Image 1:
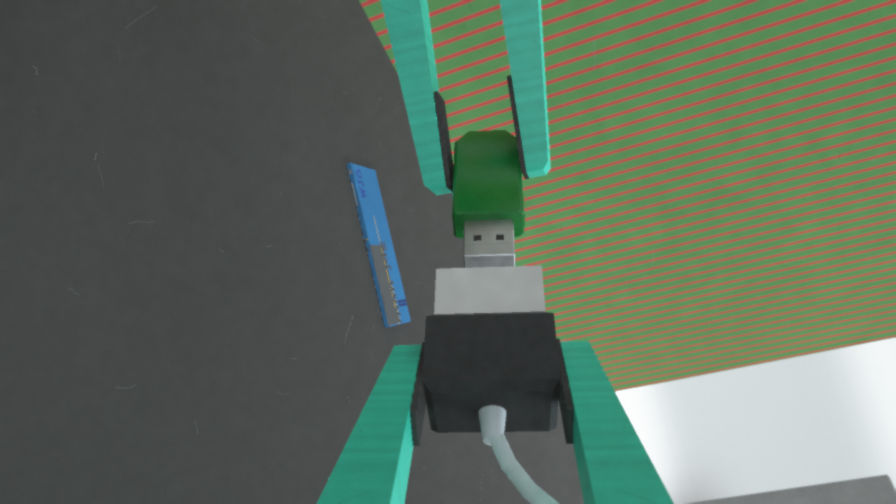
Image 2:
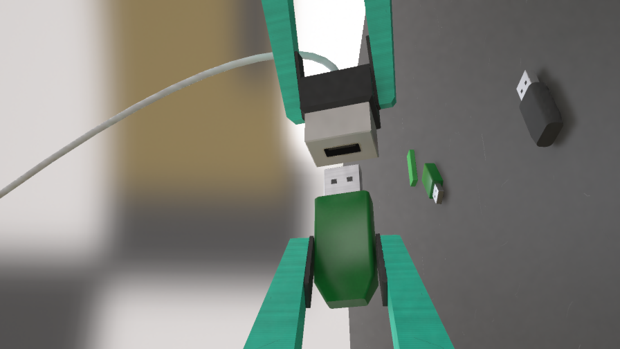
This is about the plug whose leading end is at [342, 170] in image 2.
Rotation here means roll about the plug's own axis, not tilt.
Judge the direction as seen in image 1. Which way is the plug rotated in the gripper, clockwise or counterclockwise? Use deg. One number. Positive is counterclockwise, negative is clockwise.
-11

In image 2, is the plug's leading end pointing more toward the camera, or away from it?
Away

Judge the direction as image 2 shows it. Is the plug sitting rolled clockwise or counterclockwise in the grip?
Counterclockwise
